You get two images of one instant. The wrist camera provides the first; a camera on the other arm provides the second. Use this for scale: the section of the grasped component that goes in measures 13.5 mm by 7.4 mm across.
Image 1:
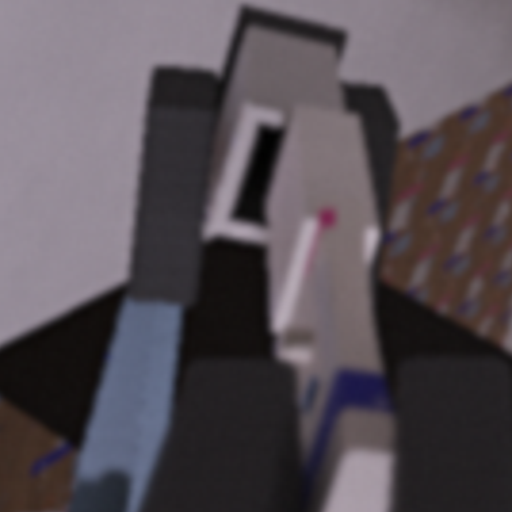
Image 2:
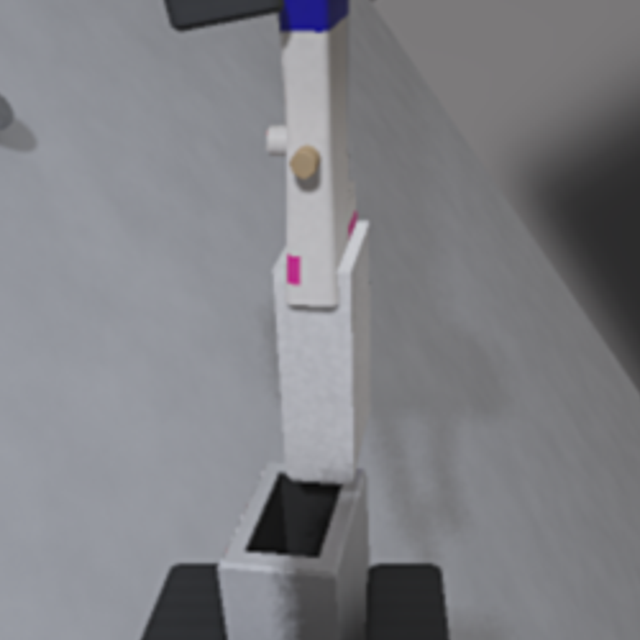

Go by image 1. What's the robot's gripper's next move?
Roll the grasped component 2° clockwise, as seen from its tail end. Move the grasped component 4 mm left and 5 mm farther from the camera. Then slide it straight in.
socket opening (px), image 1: (275, 178)
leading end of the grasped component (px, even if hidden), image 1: (311, 153)
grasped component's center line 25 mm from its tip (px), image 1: (324, 278)
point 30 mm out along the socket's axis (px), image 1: (276, 325)
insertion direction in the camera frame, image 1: [-0.15, -0.37, 0.91]
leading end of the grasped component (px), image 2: (330, 449)
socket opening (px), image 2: (297, 511)
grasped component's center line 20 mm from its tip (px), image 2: (325, 293)
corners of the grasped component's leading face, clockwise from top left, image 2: (312, 418), (365, 422), (351, 484), (291, 479)
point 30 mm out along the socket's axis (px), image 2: (276, 261)
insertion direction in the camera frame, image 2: [0.02, 0.89, 0.45]
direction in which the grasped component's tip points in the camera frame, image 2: [0.00, 0.88, 0.47]
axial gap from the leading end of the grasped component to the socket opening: 4 mm
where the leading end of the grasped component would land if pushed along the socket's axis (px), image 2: (332, 478)
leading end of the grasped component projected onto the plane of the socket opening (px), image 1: (310, 137)

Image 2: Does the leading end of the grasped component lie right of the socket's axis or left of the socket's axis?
right
